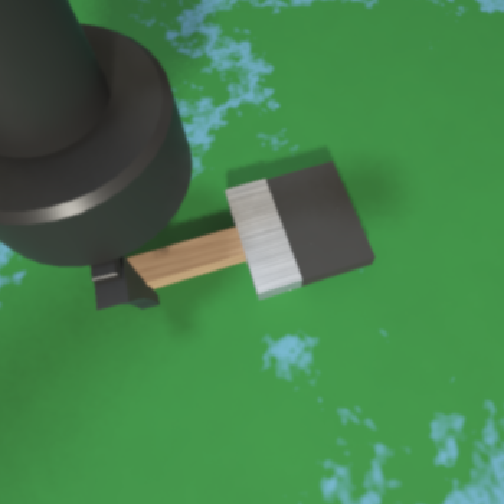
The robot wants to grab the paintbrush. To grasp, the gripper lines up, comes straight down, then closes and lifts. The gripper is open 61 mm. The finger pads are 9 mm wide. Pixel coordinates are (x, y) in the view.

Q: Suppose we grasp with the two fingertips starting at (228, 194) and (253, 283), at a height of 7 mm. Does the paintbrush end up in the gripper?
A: No
